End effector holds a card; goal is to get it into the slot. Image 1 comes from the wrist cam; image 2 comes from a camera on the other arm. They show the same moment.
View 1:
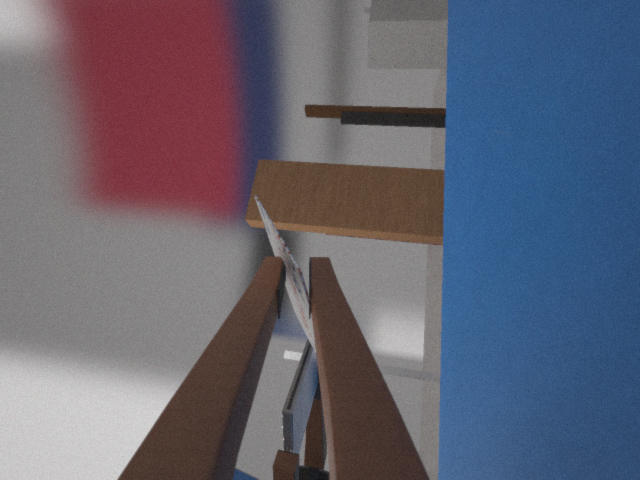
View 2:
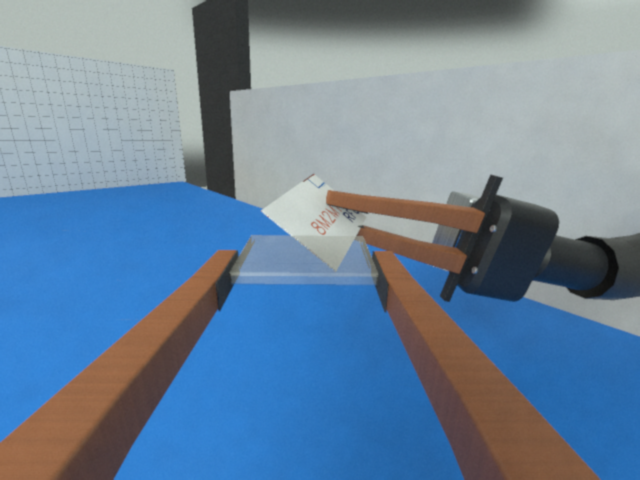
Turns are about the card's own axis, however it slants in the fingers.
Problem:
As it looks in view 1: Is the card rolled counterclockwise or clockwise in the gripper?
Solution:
Counterclockwise

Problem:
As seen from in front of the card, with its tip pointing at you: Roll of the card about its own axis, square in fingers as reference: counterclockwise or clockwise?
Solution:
Clockwise

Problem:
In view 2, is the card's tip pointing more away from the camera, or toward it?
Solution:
Toward
